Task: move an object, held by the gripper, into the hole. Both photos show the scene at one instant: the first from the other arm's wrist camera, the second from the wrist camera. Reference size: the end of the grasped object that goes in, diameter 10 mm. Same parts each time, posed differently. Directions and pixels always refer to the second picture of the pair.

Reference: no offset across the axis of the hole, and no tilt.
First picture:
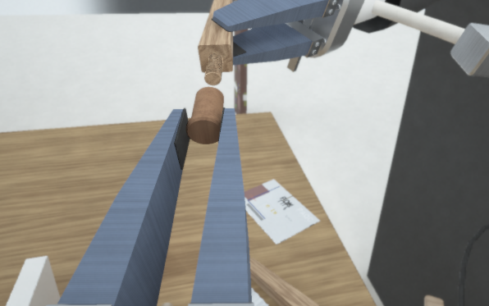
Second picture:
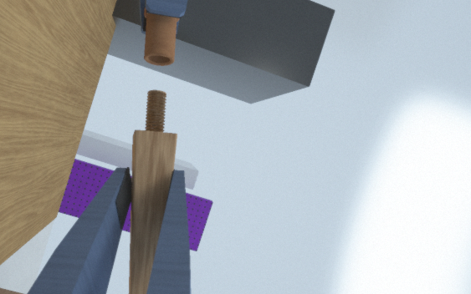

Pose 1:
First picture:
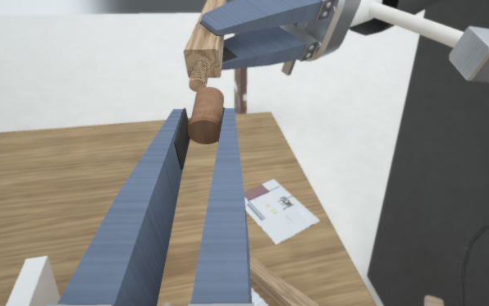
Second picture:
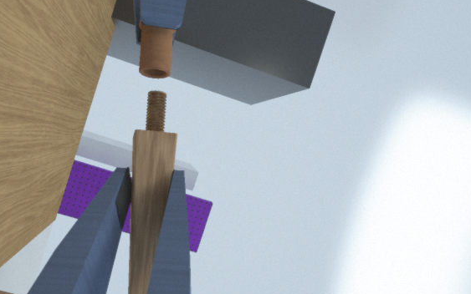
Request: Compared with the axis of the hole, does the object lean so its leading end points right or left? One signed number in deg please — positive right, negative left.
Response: 0
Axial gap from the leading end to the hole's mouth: 8 mm

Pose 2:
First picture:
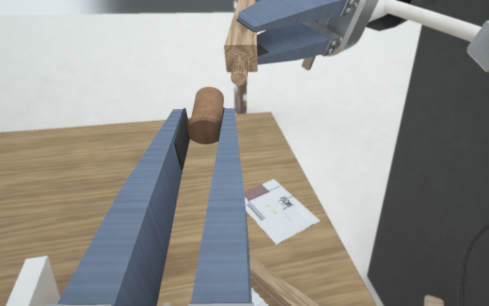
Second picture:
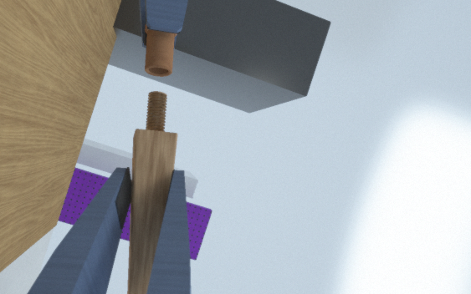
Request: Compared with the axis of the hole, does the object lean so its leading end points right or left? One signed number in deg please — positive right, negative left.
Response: 0
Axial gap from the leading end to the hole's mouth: 18 mm

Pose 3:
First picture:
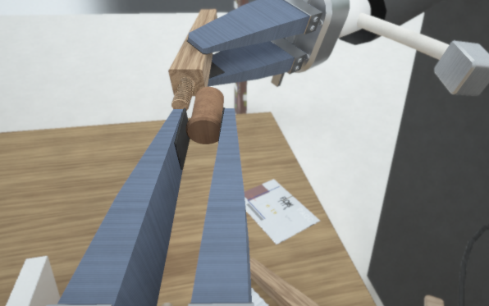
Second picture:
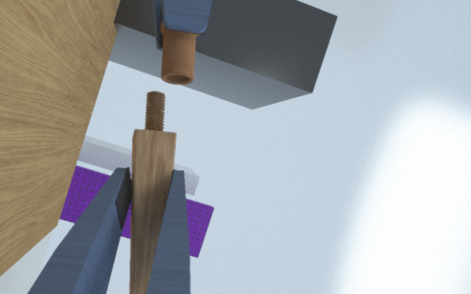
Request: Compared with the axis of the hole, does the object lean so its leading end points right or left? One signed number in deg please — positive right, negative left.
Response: 0
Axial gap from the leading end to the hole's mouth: 3 mm

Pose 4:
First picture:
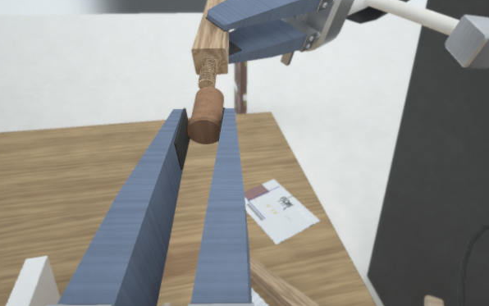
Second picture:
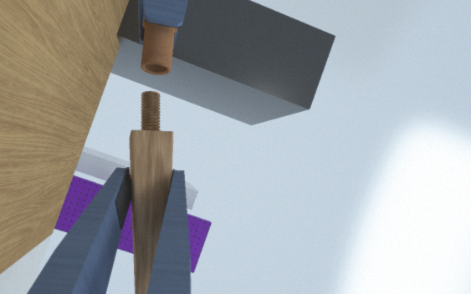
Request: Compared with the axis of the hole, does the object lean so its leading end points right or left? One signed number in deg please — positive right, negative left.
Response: -6
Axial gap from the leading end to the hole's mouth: 12 mm

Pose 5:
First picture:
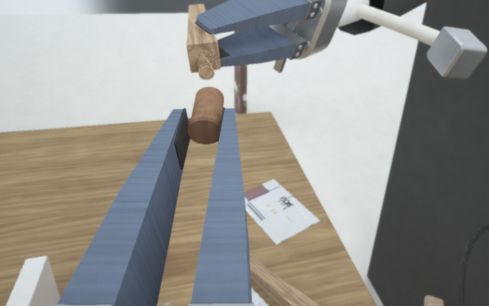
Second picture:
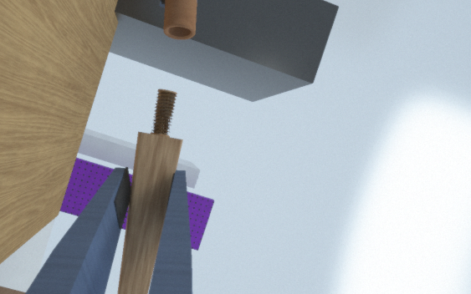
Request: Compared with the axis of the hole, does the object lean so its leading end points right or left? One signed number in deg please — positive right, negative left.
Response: 7
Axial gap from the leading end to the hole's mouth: 28 mm
